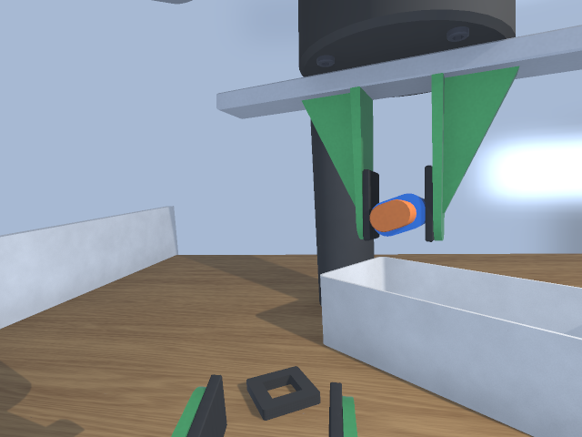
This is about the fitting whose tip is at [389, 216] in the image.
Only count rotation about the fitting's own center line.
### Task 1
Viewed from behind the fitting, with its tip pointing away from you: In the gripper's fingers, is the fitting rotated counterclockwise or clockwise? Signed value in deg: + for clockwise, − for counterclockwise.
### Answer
18
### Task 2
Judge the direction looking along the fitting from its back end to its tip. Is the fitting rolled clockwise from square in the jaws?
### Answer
Yes
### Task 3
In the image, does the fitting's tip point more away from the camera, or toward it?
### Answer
Toward
